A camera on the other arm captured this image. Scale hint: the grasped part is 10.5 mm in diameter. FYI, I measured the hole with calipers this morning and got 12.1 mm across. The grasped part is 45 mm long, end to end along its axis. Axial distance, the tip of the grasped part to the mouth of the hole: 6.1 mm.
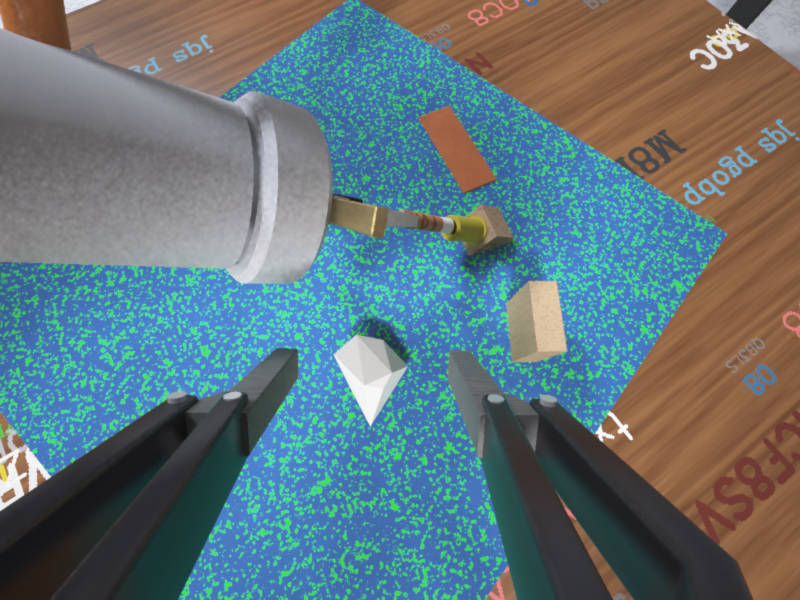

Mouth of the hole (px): [450, 227]
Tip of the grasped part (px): [448, 226]
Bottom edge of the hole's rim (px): [448, 236]
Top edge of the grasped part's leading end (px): [449, 218]
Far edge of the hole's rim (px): [443, 227]
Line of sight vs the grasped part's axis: 42 degrees
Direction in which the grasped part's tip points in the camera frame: [0.76, -0.03, 0.65]
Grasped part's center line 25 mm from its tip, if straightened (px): [423, 223]
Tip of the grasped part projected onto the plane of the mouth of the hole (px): [454, 226]
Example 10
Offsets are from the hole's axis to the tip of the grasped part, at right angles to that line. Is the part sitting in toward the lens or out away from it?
in
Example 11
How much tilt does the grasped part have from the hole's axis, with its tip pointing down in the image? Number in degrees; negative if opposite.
+2
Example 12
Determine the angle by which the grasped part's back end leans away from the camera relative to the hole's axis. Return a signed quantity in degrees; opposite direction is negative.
+2
